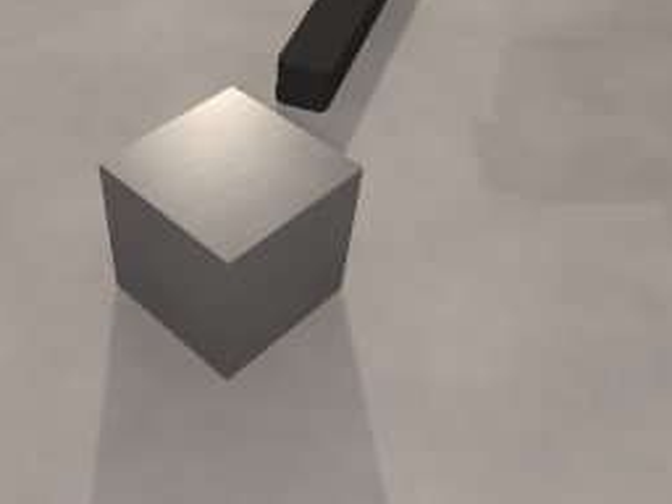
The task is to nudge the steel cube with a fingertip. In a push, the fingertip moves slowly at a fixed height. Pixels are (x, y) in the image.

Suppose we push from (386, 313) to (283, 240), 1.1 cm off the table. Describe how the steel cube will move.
It slides, and turns counterclockwise by about 20° (seen from above).
